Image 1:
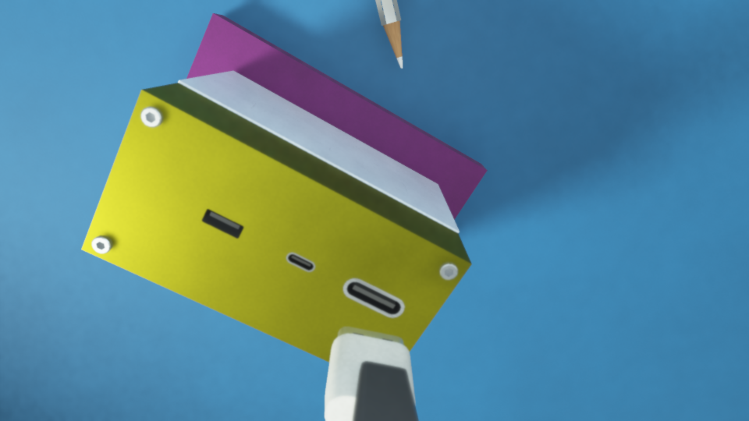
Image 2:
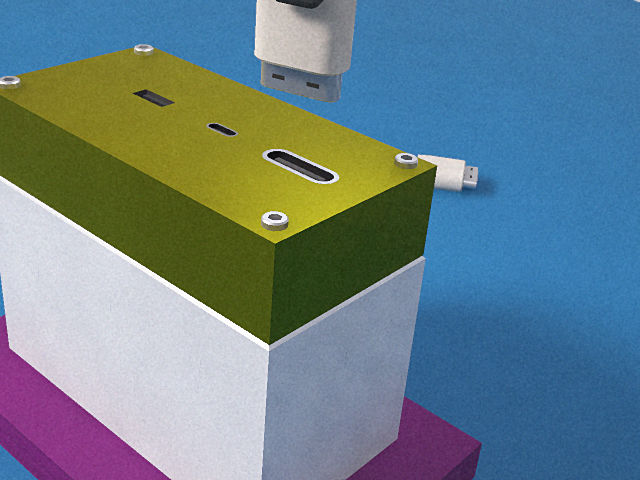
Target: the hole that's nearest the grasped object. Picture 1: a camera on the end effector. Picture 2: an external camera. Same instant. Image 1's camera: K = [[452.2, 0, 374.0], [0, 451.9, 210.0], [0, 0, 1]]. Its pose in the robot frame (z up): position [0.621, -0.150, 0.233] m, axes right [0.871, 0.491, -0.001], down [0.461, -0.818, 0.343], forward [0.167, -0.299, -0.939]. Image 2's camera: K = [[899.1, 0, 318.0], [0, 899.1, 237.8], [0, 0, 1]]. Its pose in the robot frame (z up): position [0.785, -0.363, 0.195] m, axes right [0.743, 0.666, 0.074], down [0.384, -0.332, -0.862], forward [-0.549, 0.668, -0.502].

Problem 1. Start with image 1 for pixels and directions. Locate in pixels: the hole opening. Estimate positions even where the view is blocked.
(374, 298)
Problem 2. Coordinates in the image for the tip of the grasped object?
(370, 338)
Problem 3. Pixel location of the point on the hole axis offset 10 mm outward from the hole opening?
(374, 315)
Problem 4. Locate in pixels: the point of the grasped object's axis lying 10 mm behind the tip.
(370, 360)
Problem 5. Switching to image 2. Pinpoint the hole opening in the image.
(300, 165)
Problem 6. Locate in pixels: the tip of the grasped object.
(299, 91)
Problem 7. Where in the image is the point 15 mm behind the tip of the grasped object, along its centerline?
(304, 25)
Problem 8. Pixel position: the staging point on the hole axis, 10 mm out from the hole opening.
(302, 126)
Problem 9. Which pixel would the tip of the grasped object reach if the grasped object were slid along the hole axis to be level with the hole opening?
(294, 168)
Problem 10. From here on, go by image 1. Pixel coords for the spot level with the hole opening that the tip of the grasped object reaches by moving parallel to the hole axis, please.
(371, 303)
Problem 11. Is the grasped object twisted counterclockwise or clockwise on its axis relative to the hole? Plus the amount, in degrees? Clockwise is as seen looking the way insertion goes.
Counterclockwise, 16°
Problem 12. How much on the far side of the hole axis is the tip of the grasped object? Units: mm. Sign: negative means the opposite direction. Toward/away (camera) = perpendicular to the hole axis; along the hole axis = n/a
2
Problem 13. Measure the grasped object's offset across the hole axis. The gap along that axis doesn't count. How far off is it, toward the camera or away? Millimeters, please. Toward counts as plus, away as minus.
-2 mm
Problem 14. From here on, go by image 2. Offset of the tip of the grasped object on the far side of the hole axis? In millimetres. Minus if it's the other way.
-2
